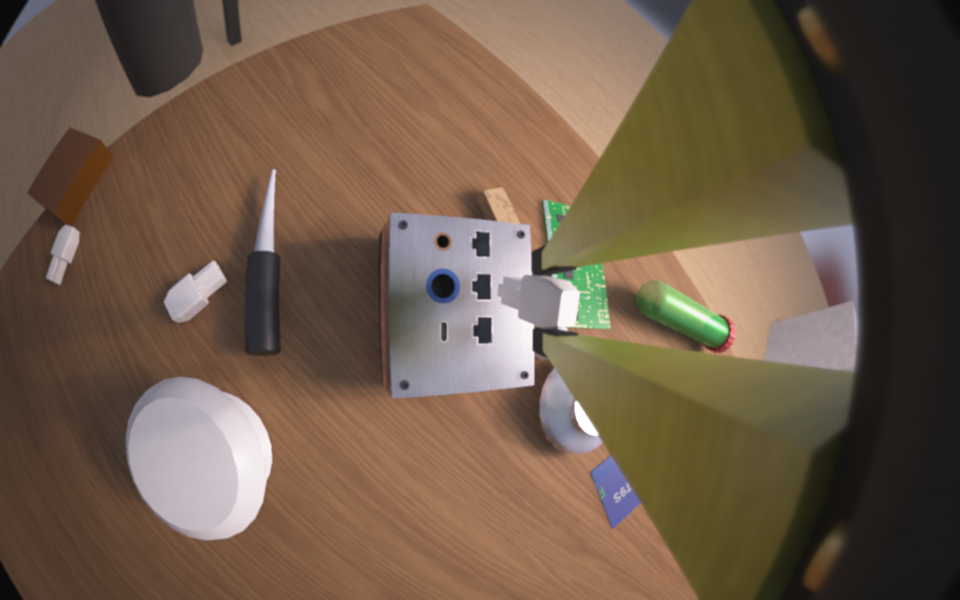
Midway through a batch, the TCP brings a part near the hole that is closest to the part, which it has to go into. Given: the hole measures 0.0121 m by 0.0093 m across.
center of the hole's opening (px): (484, 286)
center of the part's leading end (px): (508, 289)
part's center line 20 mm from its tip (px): (539, 299)
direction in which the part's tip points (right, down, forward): [-0.51, -0.21, 0.83]
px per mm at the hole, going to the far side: 2.0
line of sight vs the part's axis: 37°
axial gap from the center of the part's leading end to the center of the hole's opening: 15 mm
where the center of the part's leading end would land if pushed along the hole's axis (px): (493, 292)
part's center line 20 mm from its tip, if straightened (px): (533, 284)
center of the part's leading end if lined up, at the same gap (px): (498, 283)
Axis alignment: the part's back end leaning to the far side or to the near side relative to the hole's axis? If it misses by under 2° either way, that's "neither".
far side
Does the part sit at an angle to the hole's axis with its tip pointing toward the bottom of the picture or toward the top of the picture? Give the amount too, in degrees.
17° up
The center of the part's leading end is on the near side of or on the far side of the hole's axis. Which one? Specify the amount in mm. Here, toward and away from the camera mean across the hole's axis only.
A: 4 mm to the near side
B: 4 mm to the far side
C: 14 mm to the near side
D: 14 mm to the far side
B
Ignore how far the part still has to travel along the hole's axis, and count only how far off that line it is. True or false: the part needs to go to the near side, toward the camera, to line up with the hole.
True
